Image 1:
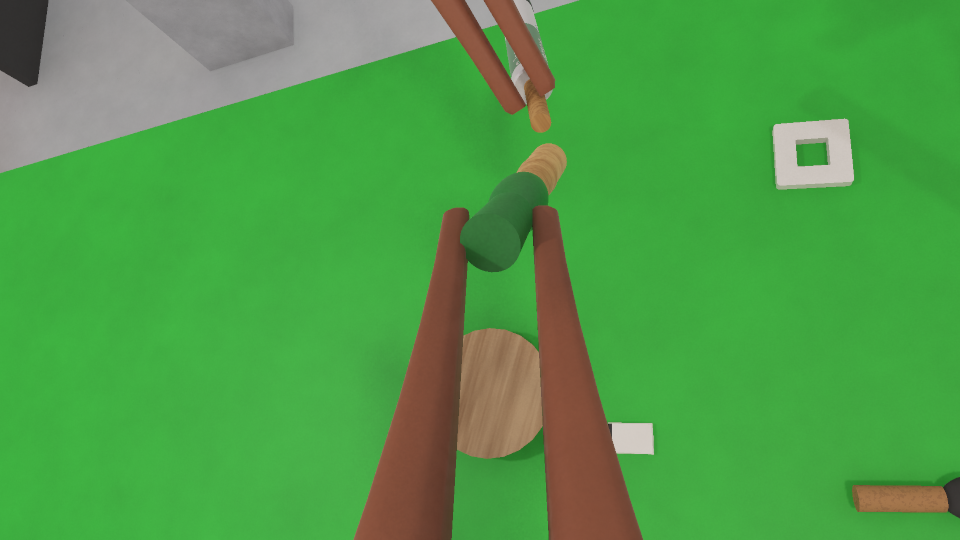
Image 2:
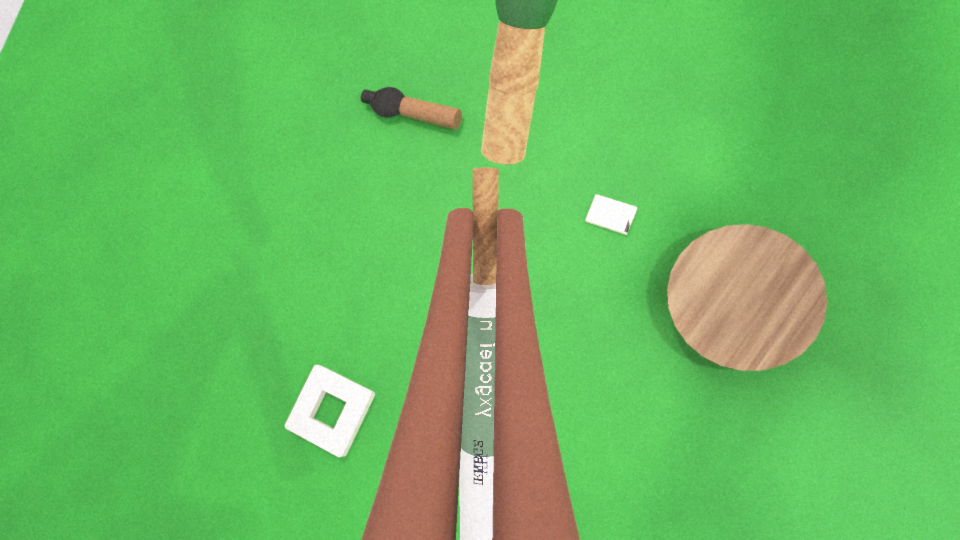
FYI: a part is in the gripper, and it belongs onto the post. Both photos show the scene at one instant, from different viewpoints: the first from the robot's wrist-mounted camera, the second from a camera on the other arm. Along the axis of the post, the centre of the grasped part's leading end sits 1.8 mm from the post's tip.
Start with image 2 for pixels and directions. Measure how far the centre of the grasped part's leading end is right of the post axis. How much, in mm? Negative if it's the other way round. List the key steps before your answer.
Leading end at (502,153), post at (485,169)
Gap along the axis ≈ 1.8 mm
Pushed straight on, it lands at (502,162)
Its miss has a component of 17.0 px right
Scale that way ≈ 4.61 px/mm
Offset = 17.0 / 4.61 = 3.7 mm
Final answer: 3.7
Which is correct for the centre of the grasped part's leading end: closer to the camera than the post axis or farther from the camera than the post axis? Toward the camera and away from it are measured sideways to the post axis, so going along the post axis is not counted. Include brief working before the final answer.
Image 2: leading end at (502,153), post at (485,169)
Image 1: leading end at (549,160), post at (541,123)
Let g be the gap along the axis, d the offset away from image 2's camera, and s the offset to the right in image 2
s ≈ 3.7 mm
In image 2 it looks 3.5 mm out along the axis: 0.99 g + 0.17 d = 3.5
In image 1 it looks 10.4 mm out along the axis: 0.43 g + 0.85 d + 0.31 s = 10.4
Solving: g = 1.8 mm, d = 10.0 mm
Final answer: farther
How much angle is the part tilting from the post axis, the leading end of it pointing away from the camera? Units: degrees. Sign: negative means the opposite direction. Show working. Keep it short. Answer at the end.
If it were straight, the part would be seen about 82° from end-on
It's seen about 61° from end-on
Its tail end leans 82 - 61 = 21° closer to the camera, so its leading end points farther from the camera
Final answer: 21
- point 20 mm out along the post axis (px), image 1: (548,158)
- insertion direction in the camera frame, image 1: [-0.02, -0.61, 0.79]
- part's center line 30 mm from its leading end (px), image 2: (523,17)
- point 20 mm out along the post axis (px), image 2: (486,70)
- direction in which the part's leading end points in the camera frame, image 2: [-0.11, 0.77, 0.63]
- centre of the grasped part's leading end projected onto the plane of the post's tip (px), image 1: (548,157)
